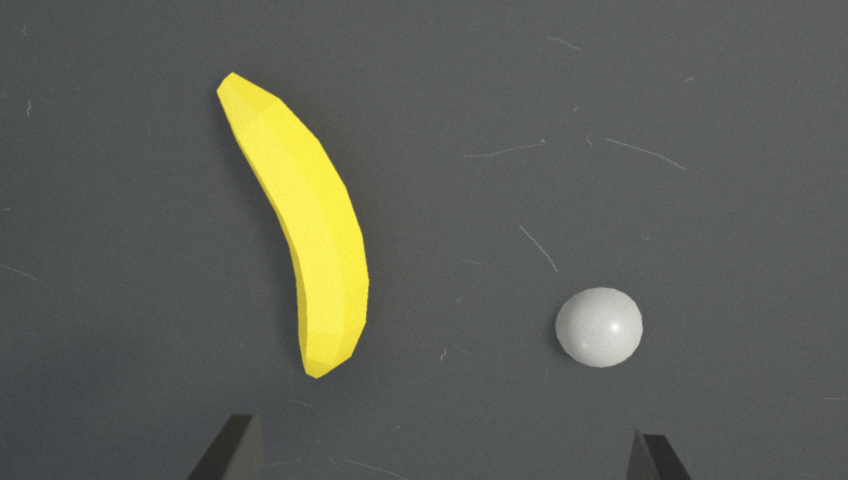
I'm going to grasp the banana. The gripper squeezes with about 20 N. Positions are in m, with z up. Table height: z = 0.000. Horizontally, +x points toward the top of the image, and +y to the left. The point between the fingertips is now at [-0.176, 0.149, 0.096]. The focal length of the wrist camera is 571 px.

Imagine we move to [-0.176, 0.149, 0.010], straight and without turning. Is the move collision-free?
No

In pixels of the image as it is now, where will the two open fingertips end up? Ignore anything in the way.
[337, 268] and [564, 277]

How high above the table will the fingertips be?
0.010 m
